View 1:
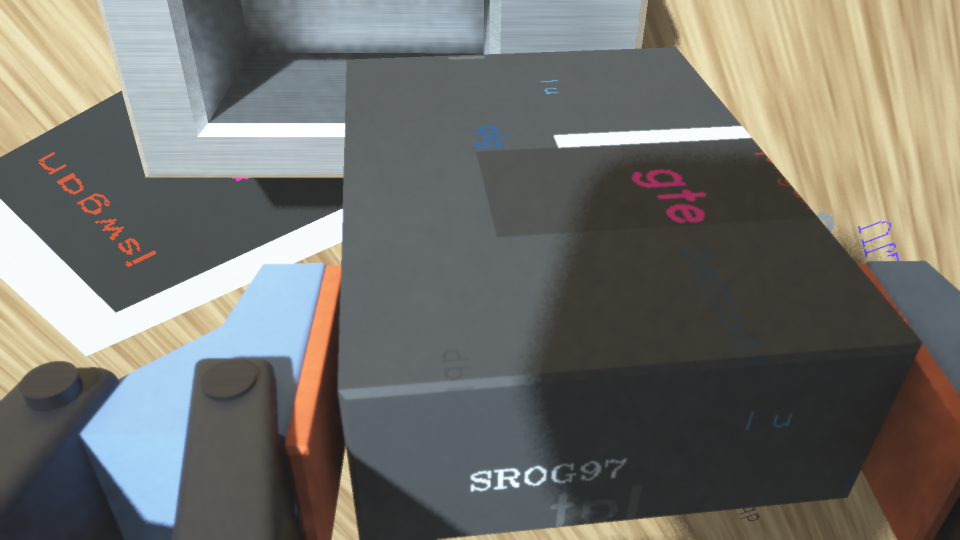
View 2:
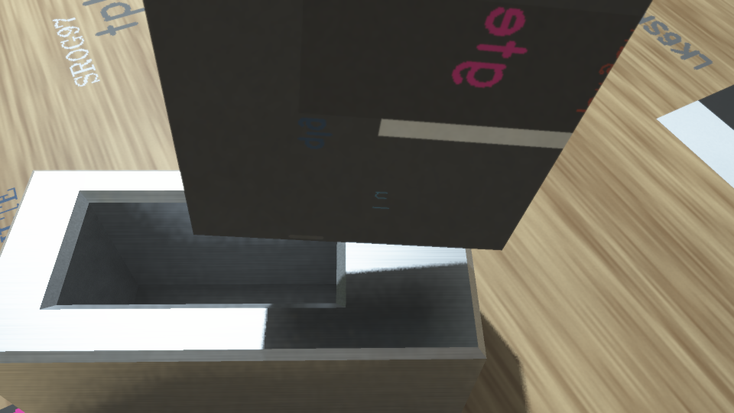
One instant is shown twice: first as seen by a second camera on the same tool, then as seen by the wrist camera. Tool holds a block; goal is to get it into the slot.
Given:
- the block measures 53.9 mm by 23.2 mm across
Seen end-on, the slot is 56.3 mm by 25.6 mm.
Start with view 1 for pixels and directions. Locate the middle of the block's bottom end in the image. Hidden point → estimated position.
(511, 116)
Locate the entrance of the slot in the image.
(341, 66)
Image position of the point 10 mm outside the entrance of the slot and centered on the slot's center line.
(334, 87)
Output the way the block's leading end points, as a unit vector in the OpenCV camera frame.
[-0.12, -0.61, 0.79]
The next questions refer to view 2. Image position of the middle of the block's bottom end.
(351, 191)
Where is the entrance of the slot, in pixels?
(204, 245)
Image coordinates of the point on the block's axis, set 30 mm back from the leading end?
(372, 69)
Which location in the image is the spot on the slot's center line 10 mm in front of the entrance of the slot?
(194, 218)
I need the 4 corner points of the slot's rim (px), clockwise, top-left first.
(85, 197), (337, 196), (335, 298), (52, 300)
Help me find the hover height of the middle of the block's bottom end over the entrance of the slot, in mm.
20.2 mm
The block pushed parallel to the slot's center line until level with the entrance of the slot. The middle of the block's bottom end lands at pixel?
(351, 248)
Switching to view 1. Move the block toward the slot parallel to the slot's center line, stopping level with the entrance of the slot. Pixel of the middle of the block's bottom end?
(506, 71)
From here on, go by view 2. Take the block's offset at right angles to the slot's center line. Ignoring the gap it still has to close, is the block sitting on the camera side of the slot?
Yes
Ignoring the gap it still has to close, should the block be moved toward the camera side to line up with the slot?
No
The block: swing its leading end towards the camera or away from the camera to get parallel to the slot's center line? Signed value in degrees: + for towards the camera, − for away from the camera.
3
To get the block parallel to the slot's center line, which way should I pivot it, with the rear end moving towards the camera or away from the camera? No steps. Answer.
Away
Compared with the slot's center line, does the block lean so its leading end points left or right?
Left
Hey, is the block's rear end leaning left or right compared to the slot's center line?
Right
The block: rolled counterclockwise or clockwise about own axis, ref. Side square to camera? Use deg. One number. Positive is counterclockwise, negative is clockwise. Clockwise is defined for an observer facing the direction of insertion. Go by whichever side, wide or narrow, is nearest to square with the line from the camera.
8
